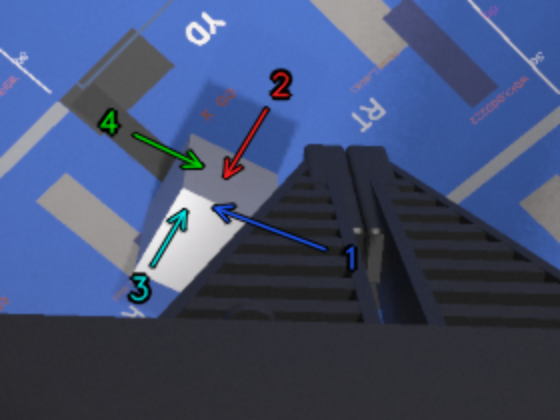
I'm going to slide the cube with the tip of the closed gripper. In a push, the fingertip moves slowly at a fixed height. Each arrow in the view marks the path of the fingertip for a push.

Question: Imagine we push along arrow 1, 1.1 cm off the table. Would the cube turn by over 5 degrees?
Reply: No.
